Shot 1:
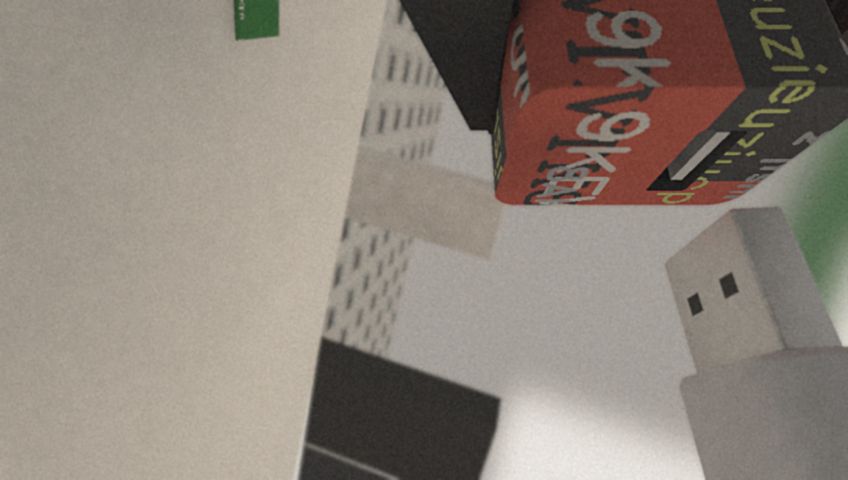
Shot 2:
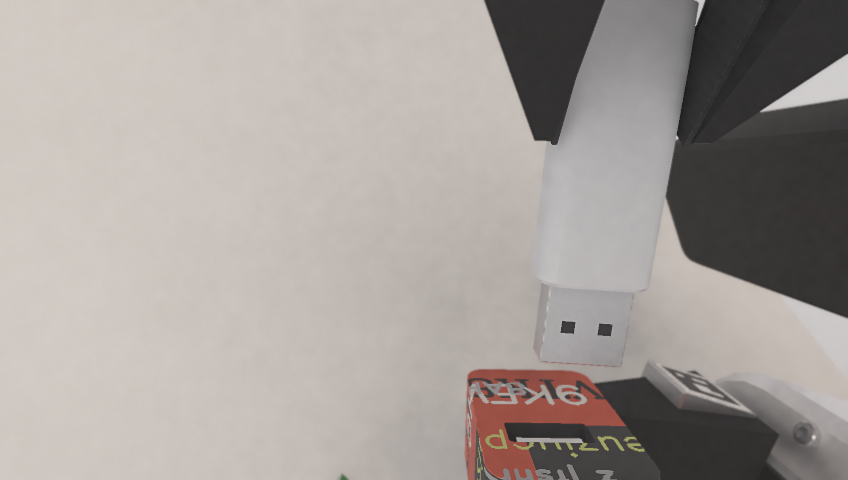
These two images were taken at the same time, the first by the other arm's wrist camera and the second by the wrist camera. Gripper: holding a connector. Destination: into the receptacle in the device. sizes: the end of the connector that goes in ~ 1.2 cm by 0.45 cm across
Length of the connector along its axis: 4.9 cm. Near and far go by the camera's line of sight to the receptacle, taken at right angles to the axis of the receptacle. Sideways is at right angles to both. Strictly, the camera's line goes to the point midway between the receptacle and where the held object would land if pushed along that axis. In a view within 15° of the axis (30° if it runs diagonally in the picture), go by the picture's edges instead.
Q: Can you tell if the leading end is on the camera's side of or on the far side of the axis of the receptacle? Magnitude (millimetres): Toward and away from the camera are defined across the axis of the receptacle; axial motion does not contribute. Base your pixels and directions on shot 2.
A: 3.5 mm to the far side

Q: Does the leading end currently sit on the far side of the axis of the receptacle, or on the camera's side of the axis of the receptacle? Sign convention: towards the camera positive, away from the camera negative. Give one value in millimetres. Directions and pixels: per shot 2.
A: -3.5

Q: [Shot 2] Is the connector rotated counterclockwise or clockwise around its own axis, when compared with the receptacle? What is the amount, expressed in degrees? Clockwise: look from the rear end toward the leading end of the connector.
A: 0°

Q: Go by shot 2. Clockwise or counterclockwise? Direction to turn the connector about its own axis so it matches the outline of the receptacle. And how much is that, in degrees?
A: 0°

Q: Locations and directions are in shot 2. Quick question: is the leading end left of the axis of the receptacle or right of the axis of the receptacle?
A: Right

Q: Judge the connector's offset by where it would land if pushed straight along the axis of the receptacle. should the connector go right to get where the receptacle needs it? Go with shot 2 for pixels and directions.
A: no

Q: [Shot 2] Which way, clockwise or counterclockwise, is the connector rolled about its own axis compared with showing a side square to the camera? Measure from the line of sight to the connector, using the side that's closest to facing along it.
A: Counterclockwise

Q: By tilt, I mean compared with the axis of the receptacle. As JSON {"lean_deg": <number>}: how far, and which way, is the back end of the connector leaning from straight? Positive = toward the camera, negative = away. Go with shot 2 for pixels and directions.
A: {"lean_deg": 2}

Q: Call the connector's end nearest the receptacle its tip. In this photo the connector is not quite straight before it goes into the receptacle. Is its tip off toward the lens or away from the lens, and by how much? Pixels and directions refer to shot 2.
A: Away from the lens, 2°

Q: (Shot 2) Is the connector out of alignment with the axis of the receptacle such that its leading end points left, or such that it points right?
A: Left
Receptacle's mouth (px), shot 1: (691, 164)
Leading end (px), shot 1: (715, 237)
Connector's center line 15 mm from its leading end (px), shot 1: (774, 403)
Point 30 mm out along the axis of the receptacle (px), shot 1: (768, 459)
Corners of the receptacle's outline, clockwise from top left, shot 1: (700, 130), (750, 130), (684, 190), (644, 190)
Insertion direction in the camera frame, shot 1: [0.00, -0.92, 0.38]
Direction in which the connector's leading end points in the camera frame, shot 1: [-0.05, -0.90, 0.43]
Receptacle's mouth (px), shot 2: (548, 432)
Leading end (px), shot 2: (575, 358)
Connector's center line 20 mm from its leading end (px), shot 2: (595, 226)
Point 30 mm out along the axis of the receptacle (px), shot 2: (561, 231)
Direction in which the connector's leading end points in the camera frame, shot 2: [-0.07, 0.98, 0.21]
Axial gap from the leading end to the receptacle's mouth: 10.7 mm
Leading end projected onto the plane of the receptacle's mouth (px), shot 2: (570, 424)
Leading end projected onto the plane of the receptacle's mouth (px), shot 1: (690, 143)
